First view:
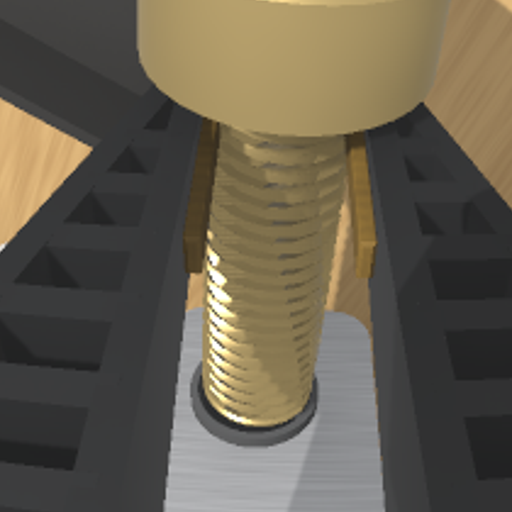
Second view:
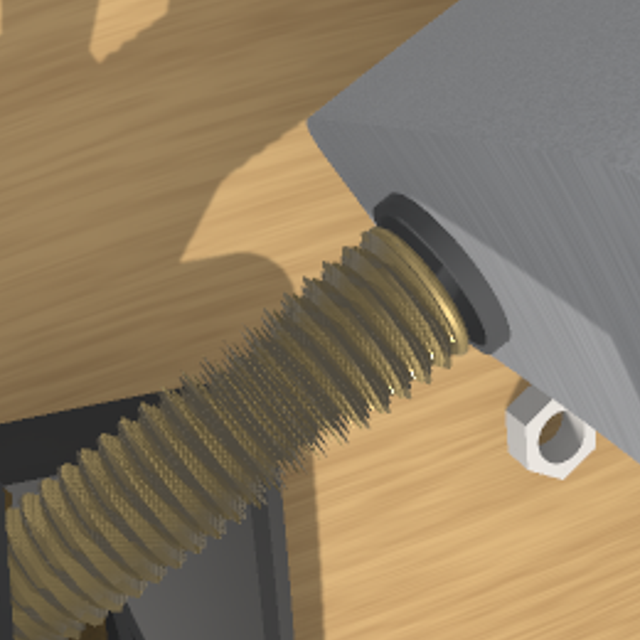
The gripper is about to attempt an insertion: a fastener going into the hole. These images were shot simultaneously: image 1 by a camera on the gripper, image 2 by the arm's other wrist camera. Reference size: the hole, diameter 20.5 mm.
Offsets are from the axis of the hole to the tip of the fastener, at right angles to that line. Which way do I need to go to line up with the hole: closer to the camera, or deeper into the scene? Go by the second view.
Deeper into the scene.
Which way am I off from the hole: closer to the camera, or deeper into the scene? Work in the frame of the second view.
Closer to the camera.
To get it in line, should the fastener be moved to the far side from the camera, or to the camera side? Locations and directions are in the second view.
To the far side from the camera, 0.8 mm.
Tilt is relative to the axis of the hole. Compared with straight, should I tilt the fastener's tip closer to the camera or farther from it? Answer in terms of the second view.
Closer to the camera.
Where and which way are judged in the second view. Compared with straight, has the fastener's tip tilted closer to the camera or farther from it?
Farther from the camera.
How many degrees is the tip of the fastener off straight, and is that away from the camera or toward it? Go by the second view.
2.2°, away from the camera
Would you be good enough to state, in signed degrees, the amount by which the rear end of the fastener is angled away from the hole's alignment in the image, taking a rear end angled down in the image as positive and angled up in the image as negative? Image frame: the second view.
-1.7°
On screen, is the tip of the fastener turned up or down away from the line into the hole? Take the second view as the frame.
down
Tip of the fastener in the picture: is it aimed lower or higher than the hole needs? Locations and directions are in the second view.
lower
